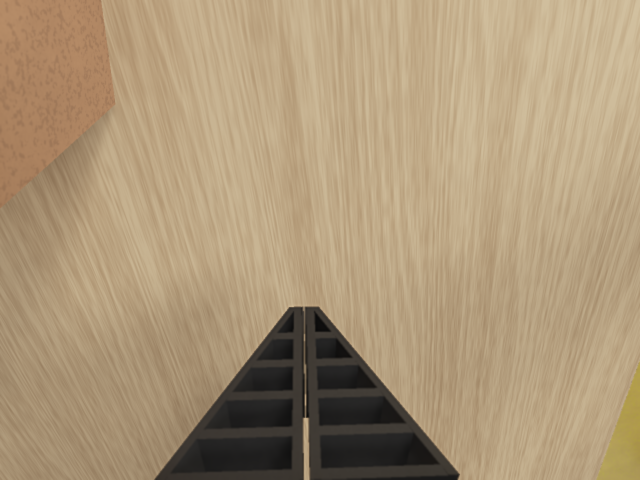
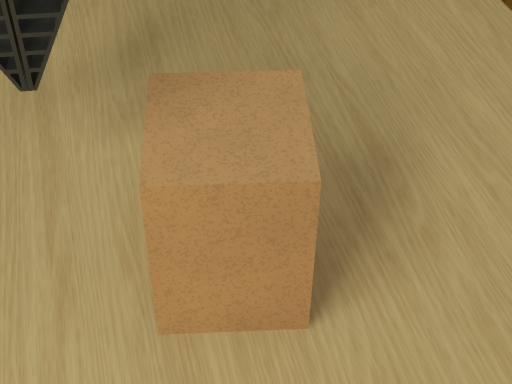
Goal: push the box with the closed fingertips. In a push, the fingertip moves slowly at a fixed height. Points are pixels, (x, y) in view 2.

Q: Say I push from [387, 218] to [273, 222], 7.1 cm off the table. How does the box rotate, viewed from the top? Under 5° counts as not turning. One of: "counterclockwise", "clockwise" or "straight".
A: clockwise
